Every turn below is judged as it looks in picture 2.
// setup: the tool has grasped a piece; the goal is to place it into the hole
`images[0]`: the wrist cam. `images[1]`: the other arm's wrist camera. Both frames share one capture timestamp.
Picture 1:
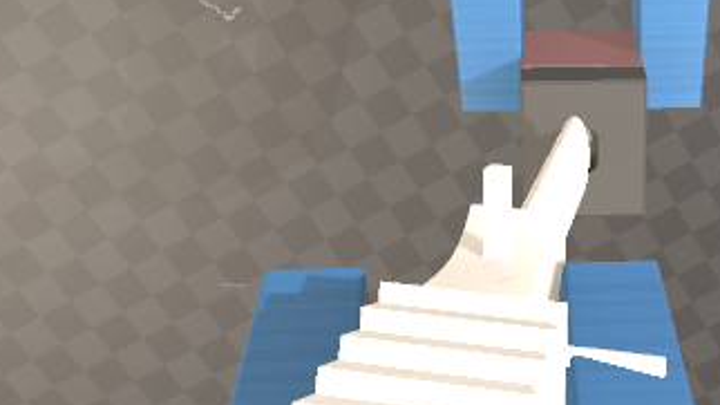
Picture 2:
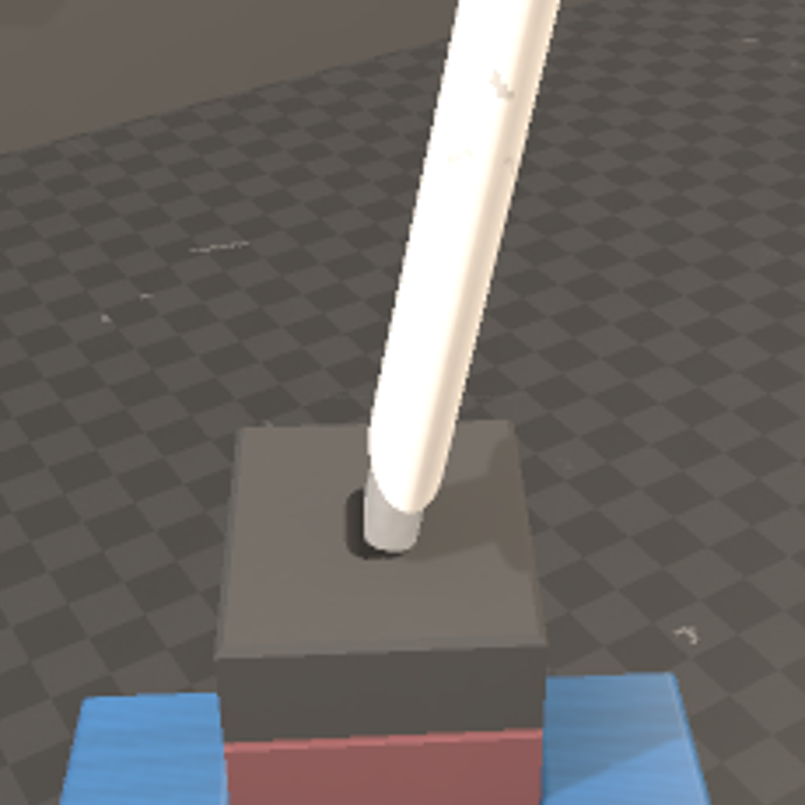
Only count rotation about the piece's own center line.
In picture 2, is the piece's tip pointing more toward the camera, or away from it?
Away
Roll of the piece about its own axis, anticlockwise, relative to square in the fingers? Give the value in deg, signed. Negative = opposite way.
0
